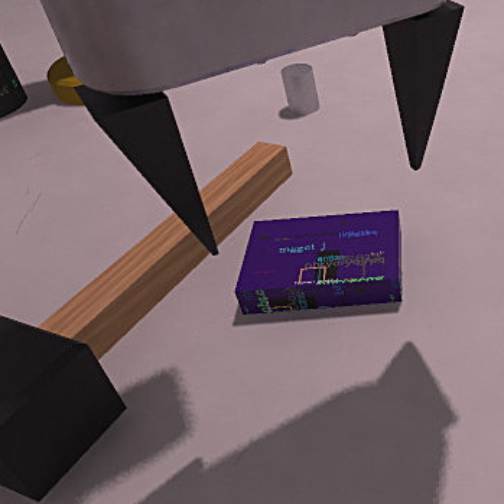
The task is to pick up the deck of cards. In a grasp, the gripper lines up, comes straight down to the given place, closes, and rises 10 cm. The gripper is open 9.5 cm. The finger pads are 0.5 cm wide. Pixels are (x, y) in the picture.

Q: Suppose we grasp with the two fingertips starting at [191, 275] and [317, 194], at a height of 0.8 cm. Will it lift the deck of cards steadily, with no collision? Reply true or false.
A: false
